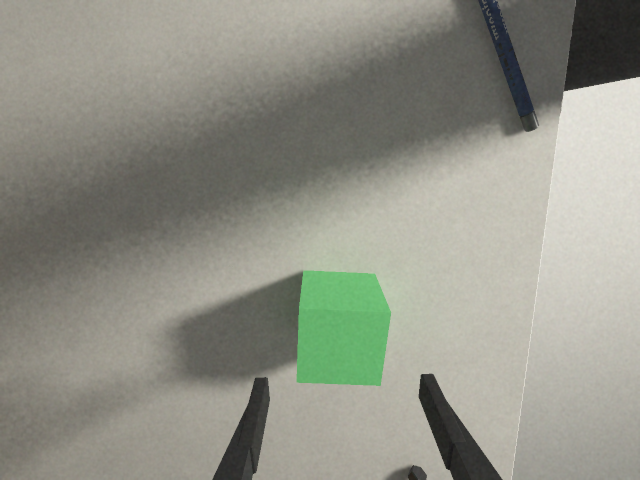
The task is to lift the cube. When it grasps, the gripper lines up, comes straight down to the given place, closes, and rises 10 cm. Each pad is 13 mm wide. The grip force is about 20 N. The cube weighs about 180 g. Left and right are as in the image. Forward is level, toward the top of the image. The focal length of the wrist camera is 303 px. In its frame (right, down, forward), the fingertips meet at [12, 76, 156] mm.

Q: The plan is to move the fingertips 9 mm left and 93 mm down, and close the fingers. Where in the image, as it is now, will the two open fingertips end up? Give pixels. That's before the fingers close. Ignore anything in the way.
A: [275, 298] and [371, 296]

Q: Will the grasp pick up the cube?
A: No
